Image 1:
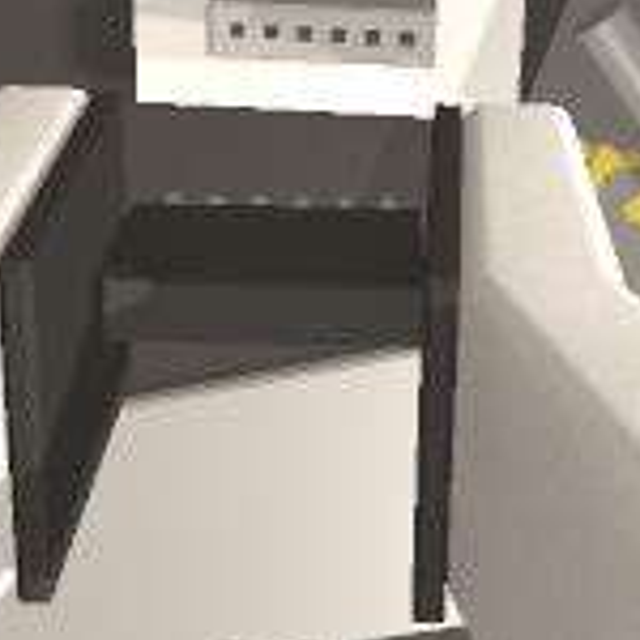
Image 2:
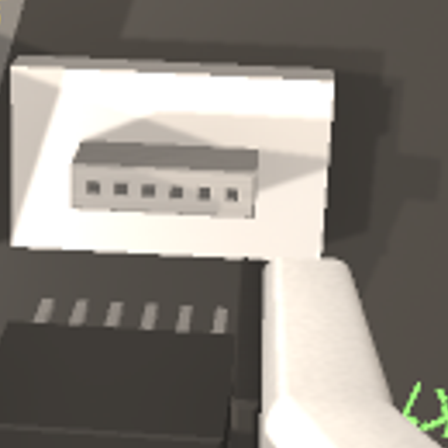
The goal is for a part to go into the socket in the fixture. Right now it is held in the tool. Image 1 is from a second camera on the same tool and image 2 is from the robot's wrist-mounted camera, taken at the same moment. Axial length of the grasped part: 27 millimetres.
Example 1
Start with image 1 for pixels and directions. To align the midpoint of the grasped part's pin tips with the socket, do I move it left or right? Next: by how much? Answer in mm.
0.3 mm left
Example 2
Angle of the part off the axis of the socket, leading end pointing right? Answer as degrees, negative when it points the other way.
-1
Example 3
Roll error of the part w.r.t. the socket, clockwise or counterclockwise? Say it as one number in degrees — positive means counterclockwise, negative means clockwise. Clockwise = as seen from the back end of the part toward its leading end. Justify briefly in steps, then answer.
Across its leading end, its midline runs from (167, 200) to (395, 205)
Matched to the socket, that would run from (167, 198) to (394, 207)
So it's rolled about 1° counterclockwise
Final answer: 1
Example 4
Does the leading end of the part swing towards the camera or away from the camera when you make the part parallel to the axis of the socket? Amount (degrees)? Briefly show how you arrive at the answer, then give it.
If it were straight, the part would be seen about 23° from end-on
It's seen about 17° from end-on
Its back end leans 23 - 17 = 6° towards the camera, so its leading end points away from the camera
Final answer: 6° towards
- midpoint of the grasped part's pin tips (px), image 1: (281, 203)
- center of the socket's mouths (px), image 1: (320, 35)
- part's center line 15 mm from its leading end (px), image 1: (271, 260)
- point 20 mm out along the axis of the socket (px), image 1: (304, 99)
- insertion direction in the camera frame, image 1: [0.07, -0.41, 0.91]
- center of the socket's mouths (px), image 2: (163, 191)
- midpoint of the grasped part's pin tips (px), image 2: (134, 307)
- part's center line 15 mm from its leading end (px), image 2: (112, 383)
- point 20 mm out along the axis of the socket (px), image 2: (151, 243)
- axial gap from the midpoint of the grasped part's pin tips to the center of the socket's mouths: 42.6 mm
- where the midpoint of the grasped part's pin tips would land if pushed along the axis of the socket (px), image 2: (163, 183)
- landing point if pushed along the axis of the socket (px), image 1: (320, 45)
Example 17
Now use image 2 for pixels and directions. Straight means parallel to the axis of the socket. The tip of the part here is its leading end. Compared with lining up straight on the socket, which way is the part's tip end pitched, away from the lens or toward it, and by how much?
Toward the lens, 6°
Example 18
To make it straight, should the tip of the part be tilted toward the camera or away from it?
The tip should be tilted 6° away from the camera.
